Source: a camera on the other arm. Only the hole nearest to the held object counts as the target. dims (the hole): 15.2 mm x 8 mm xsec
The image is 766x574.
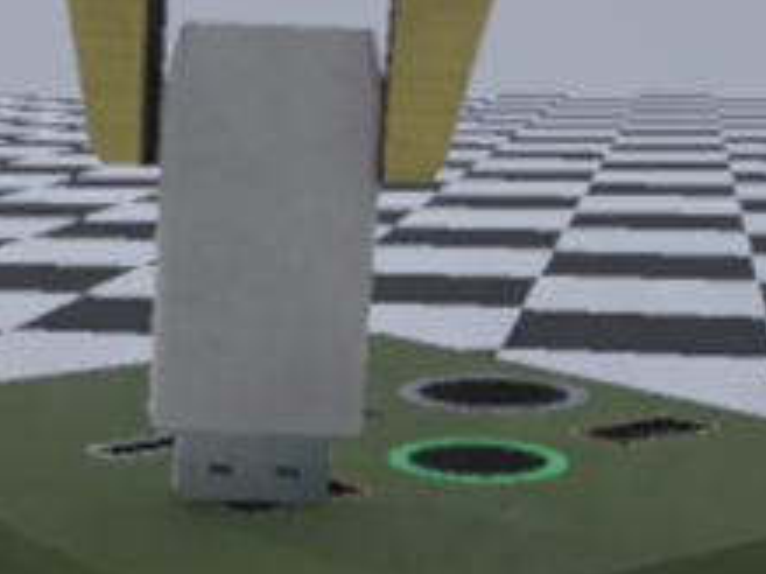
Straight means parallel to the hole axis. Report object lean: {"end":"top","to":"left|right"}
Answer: {"end":"top","to":"right"}

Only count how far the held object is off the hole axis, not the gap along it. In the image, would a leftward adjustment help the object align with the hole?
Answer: No

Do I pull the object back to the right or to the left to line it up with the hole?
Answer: right

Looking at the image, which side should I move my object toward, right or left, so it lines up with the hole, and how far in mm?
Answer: Right, 3.7 mm

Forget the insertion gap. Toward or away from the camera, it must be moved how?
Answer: Away from the camera

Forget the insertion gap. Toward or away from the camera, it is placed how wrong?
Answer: Too much toward the camera

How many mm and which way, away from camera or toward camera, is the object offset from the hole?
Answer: 2.5 mm toward the camera.
